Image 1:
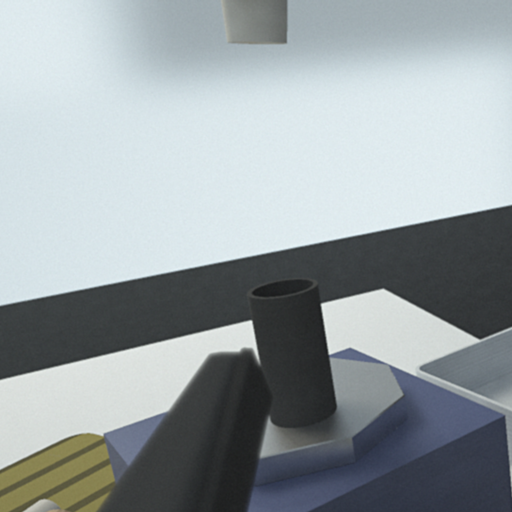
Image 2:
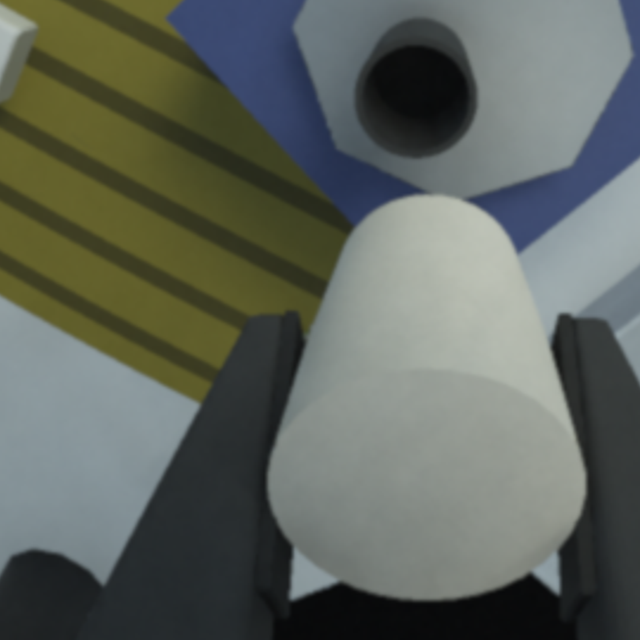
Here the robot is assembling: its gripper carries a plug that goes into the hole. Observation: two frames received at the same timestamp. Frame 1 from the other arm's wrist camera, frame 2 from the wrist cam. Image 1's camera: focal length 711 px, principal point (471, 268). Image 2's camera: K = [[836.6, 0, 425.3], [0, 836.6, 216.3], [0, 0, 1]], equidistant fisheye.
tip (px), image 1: (257, 43)
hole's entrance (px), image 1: (282, 287)
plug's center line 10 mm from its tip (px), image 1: (255, 12)
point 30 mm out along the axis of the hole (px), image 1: (269, 209)
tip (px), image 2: (428, 278)
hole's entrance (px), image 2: (415, 98)
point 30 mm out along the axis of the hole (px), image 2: (412, 128)
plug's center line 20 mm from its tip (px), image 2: (427, 383)
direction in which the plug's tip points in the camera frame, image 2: [0.01, -0.40, 0.91]
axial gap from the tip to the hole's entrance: 8.8 cm
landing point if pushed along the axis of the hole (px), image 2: (431, 120)
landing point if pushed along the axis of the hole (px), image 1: (297, 284)
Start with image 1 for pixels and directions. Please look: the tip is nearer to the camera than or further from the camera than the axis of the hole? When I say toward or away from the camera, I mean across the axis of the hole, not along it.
further
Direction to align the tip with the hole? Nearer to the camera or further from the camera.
nearer
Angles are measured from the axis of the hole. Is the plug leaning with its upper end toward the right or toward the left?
Its upper end is leaning toward the right.
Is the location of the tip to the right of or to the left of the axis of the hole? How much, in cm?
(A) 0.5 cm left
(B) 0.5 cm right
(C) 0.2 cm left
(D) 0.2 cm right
B
